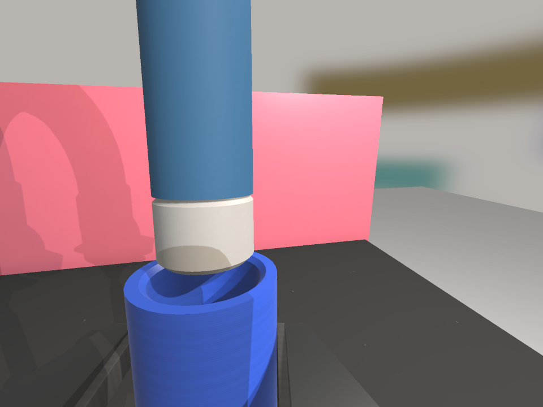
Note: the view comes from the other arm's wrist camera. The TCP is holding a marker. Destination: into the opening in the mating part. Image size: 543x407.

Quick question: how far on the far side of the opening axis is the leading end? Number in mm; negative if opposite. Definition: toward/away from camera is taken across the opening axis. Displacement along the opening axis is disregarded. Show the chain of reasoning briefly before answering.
Leading end at (207, 257), opening at (206, 271)
Gap along the axis ≈ 1.3 mm
Pushed straight in, it lands at (208, 264)
Its miss has a component of 7.0 px farther from the camera
Scale that way ≈ 2.38 px/mm
Offset = 7.0 / 2.38 = 2.9 mm
Answer: +2.9
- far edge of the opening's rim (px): (205, 252)
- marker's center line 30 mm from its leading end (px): (199, 73)
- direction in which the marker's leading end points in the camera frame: [0.00, 0.99, 0.16]
